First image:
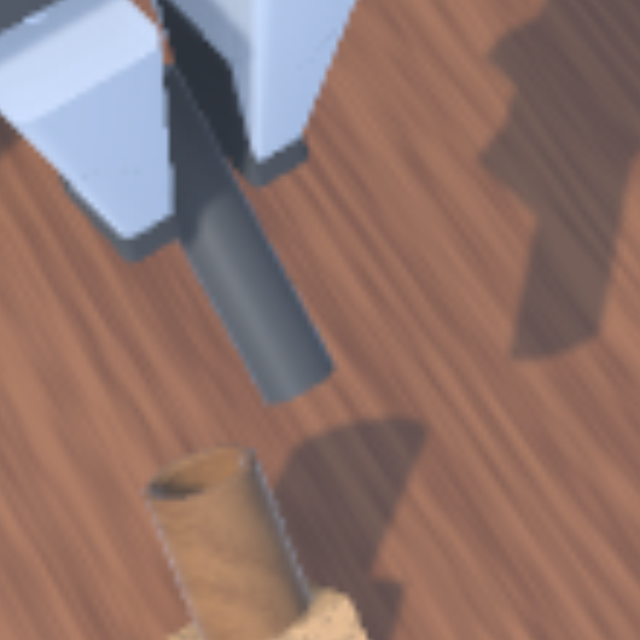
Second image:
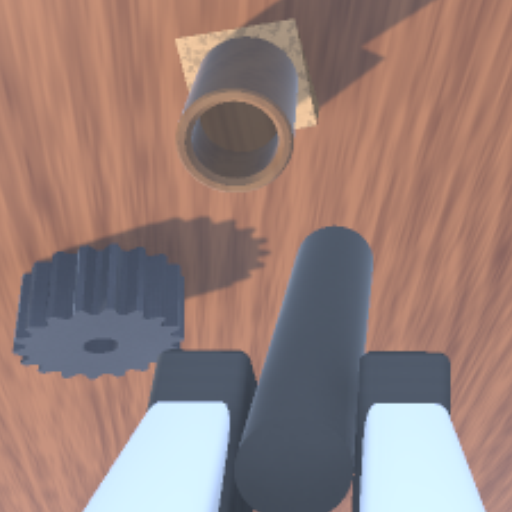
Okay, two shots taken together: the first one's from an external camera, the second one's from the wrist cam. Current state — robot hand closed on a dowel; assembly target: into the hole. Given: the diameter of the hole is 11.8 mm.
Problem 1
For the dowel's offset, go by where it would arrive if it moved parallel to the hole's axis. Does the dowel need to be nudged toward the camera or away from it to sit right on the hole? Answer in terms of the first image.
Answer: Away from it
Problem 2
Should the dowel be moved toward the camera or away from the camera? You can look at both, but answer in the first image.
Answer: away from the camera
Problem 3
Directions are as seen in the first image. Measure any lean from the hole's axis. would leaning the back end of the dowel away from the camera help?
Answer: no
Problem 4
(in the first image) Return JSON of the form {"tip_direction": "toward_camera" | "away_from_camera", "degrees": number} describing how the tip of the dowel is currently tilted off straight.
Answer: {"tip_direction": "toward_camera", "degrees": 6.6}
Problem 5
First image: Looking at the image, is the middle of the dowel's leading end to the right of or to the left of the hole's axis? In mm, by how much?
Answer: right, 16.7 mm
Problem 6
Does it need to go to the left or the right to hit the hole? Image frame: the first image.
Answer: left
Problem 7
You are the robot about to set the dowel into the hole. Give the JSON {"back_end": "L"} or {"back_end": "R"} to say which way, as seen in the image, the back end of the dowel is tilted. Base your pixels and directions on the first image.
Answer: {"back_end": "L"}
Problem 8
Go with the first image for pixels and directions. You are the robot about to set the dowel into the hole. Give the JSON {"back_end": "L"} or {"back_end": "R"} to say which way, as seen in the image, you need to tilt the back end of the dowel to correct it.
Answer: {"back_end": "R"}
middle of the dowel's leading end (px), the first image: [300, 383]
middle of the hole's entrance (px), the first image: [198, 472]
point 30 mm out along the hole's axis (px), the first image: [118, 271]
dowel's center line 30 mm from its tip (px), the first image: [191, 181]
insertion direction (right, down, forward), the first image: [0.31, 0.86, 0.41]
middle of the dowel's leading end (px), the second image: [334, 262]
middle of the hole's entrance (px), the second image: [234, 142]
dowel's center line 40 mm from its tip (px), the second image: [299, 442]
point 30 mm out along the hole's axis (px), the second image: [208, 260]
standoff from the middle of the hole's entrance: 9.9 mm
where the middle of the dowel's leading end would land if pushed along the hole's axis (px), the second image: [334, 224]
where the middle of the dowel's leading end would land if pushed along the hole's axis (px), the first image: [325, 450]
